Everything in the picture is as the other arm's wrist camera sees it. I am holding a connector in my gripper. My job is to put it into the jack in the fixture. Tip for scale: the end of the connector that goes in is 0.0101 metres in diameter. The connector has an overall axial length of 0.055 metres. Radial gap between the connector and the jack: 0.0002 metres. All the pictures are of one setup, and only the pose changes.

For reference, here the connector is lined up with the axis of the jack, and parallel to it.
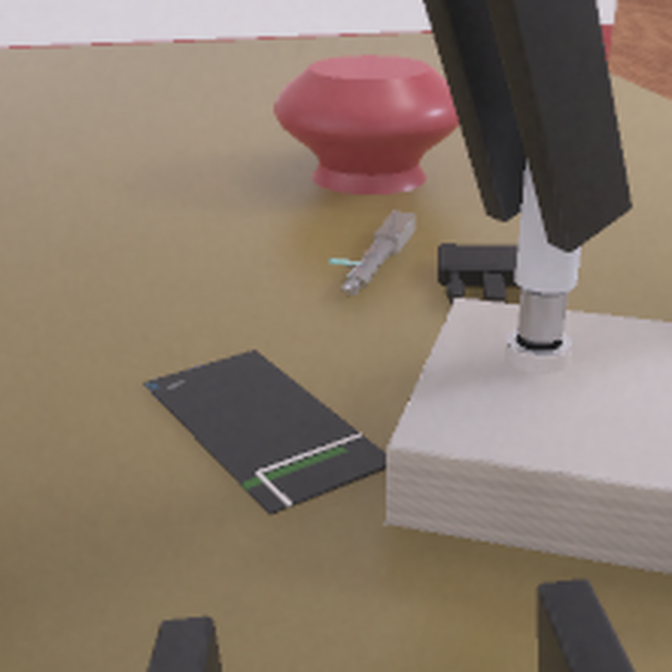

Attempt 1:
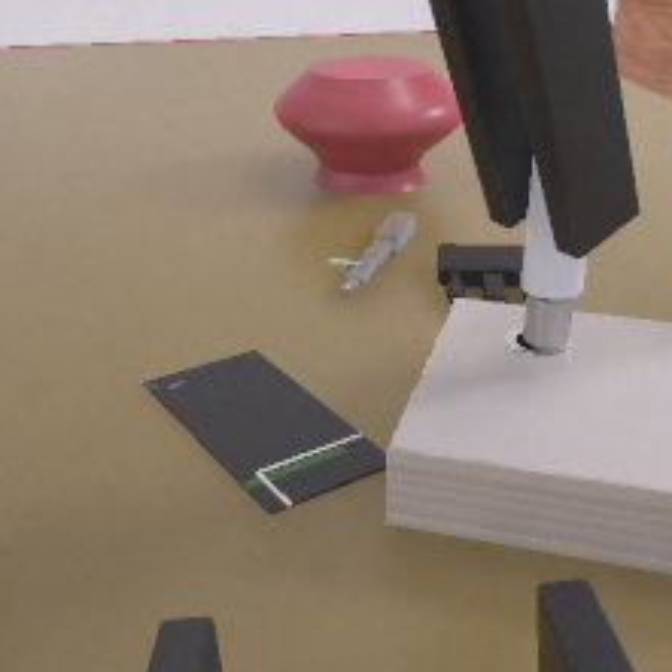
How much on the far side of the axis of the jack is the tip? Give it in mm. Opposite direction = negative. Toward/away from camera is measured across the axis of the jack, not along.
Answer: -1
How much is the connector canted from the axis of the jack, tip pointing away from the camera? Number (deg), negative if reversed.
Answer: 0
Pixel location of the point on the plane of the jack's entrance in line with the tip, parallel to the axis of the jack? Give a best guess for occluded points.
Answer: [545, 344]
